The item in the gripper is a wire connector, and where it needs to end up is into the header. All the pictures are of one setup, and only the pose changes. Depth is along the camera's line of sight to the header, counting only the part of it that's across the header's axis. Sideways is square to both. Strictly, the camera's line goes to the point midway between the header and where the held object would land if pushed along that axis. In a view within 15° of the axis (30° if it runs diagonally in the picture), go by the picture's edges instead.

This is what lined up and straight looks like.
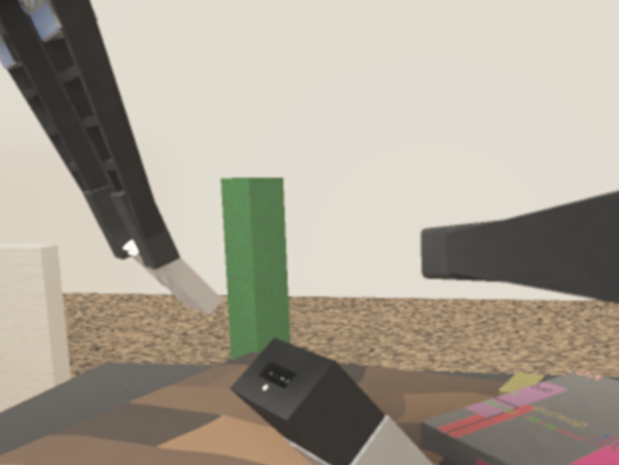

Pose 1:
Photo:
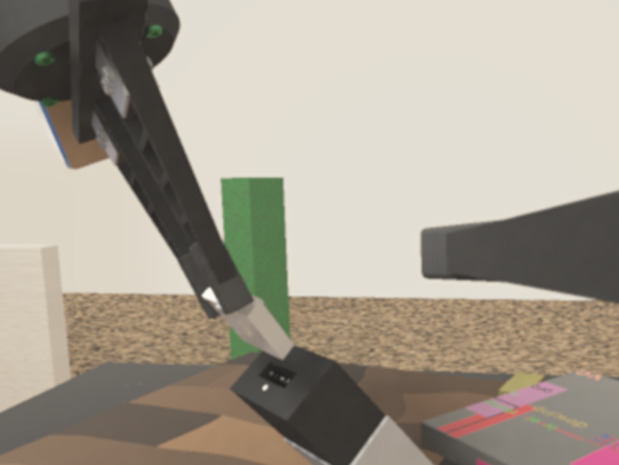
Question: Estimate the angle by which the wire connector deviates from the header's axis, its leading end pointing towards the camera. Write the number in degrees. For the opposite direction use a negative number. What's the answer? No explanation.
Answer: -20.0
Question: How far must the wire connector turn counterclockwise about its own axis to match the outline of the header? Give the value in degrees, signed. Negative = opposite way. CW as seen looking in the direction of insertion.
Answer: -3.7
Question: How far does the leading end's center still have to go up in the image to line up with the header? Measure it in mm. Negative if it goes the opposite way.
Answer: -5.8
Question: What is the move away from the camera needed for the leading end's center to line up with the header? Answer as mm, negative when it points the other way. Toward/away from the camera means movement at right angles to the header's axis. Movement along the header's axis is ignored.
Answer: 3.5
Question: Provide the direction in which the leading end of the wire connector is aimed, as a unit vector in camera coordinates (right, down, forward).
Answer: [0.22, 0.60, 0.77]

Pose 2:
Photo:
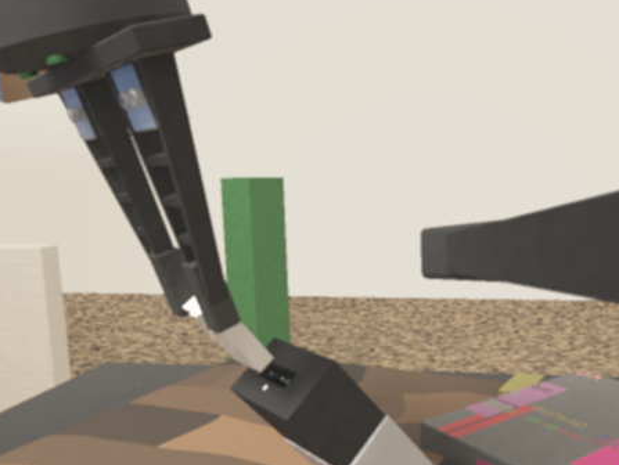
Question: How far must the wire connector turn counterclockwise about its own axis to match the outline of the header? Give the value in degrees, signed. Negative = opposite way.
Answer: 0.0
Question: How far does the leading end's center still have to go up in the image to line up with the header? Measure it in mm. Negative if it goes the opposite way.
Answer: 1.8
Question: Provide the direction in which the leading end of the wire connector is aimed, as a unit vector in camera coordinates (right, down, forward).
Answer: [0.45, 0.72, 0.53]

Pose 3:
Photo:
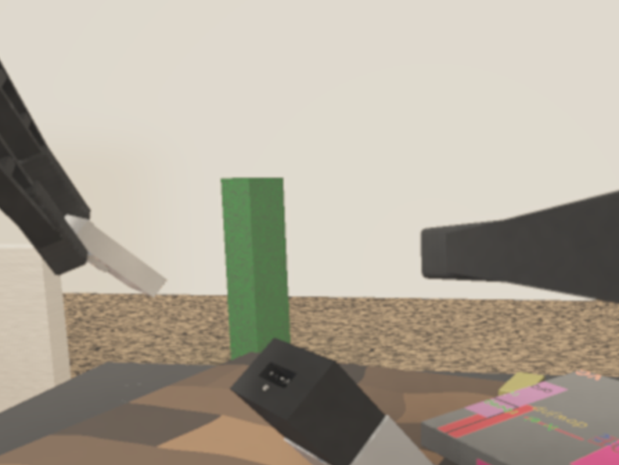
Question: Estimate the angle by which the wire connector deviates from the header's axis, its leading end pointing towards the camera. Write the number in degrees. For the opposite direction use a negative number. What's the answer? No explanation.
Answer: -3.8
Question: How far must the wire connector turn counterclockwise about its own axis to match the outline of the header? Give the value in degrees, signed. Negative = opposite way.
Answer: -0.7
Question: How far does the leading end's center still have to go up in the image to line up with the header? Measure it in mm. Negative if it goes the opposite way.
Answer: 7.7
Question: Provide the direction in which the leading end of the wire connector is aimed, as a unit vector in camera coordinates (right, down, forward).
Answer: [0.51, 0.59, 0.63]

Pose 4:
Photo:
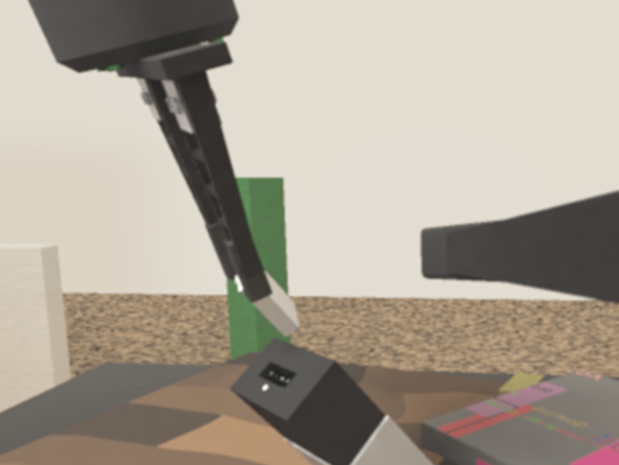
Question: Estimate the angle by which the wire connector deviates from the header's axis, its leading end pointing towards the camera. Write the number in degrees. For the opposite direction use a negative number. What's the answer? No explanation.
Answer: -1.1
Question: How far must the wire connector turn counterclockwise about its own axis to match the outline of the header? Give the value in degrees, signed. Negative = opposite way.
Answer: 31.4
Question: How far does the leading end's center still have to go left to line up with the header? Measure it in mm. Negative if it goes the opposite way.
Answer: 18.3
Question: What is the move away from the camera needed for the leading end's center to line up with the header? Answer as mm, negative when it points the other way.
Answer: -23.9
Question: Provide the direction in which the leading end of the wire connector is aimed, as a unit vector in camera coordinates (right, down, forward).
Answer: [0.47, 0.68, 0.56]

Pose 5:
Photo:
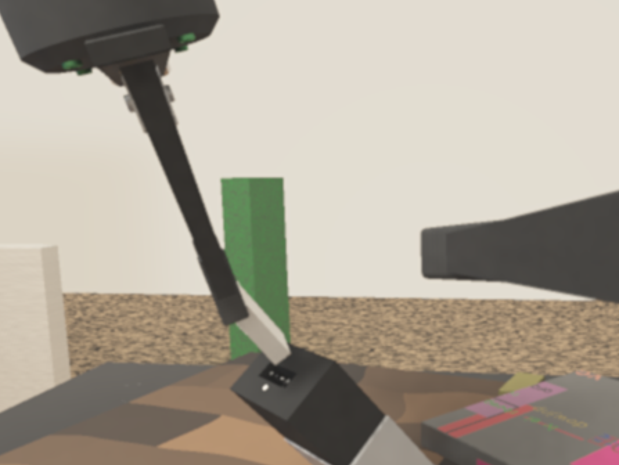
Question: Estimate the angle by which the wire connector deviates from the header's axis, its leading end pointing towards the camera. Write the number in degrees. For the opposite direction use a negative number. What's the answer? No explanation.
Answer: 7.8
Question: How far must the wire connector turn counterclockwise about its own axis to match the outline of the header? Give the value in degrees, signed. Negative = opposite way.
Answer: 21.9
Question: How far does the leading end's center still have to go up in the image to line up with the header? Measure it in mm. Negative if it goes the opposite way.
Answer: -7.2
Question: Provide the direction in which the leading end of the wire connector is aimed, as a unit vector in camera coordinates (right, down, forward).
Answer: [0.52, 0.74, 0.42]

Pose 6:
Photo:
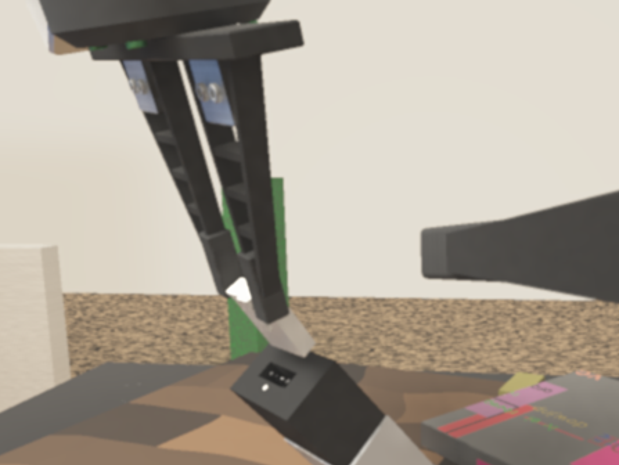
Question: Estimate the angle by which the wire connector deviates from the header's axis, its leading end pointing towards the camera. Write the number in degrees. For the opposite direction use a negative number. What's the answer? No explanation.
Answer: -5.0
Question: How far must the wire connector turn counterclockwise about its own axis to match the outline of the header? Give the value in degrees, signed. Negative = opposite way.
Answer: -3.0
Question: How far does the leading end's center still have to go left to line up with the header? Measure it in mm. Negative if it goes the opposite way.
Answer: 11.8
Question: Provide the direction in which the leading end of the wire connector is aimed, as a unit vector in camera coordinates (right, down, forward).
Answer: [0.37, 0.72, 0.59]

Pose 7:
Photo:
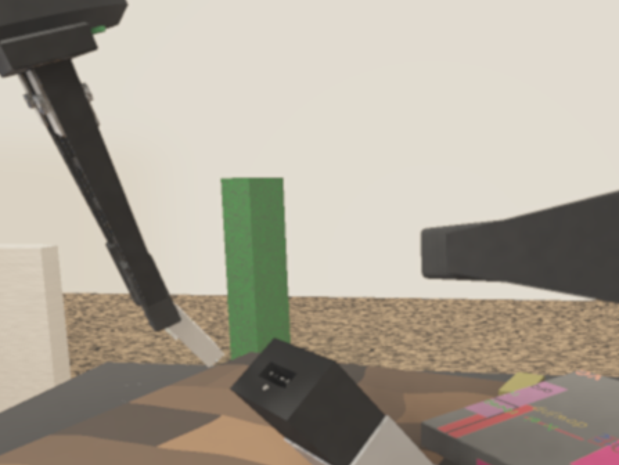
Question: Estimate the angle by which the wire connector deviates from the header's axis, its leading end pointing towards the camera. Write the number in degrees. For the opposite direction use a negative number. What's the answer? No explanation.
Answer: 5.1
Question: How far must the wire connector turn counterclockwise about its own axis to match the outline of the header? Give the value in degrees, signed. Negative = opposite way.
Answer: 10.1
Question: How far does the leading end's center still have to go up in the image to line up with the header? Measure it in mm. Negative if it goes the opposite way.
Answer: 10.6
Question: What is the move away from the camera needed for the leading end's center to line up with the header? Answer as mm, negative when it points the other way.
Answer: -7.5
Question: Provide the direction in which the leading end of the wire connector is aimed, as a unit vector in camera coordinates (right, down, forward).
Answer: [0.51, 0.73, 0.46]
